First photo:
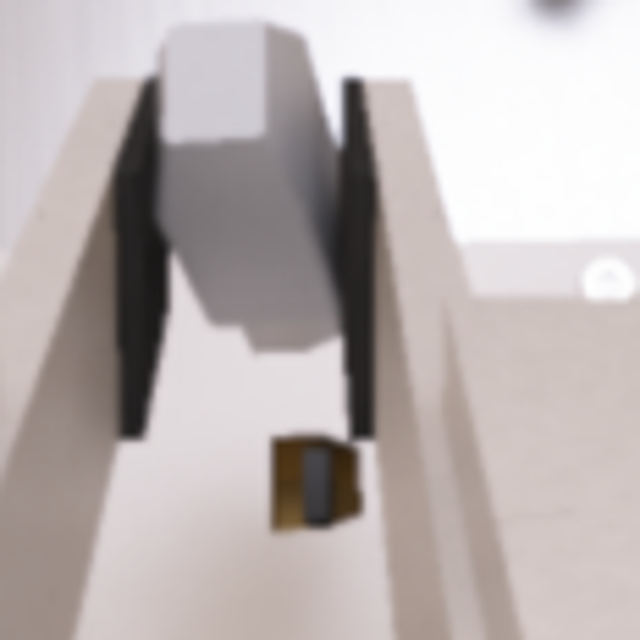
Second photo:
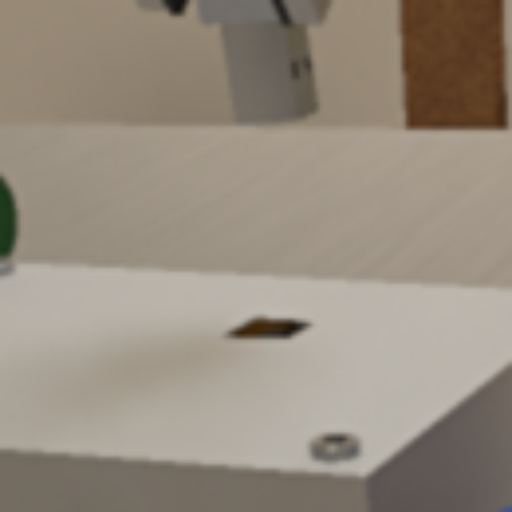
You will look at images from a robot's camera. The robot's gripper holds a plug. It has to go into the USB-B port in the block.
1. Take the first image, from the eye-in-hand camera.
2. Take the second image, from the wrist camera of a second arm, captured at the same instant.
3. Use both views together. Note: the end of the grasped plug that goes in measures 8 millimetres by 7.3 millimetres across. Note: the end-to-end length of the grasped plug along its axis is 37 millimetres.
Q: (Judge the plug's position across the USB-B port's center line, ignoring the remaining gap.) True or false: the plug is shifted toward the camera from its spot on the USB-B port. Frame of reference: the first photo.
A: False
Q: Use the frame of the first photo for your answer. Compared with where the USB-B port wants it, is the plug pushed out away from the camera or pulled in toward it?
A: Pushed out
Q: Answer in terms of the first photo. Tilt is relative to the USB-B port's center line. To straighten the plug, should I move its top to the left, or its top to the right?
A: Top to the right
